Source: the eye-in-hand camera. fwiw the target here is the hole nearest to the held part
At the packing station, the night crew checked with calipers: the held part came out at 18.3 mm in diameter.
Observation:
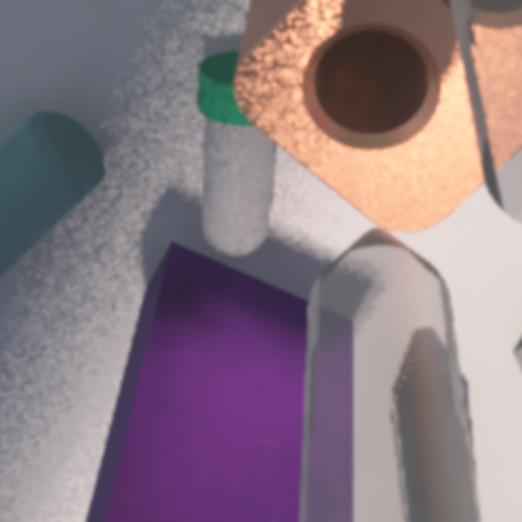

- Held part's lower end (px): (377, 242)
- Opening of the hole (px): (371, 87)
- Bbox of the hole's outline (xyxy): [313, 34, 428, 139]
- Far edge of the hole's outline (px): (373, 139)
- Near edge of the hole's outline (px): (370, 34)
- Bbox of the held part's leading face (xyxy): [360, 227, 393, 256]
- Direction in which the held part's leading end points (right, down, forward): [-0.04, -0.36, 0.93]
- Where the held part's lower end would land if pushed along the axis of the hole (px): (373, 124)
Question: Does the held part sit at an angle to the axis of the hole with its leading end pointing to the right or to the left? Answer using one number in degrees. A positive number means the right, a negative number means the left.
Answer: 0
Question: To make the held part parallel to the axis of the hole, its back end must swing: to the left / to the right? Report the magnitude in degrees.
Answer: 0°
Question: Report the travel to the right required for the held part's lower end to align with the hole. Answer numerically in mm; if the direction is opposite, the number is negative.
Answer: -0.1
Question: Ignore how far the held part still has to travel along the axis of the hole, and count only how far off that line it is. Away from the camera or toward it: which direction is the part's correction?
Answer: Toward the camera.
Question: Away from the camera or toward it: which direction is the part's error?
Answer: Away from the camera.
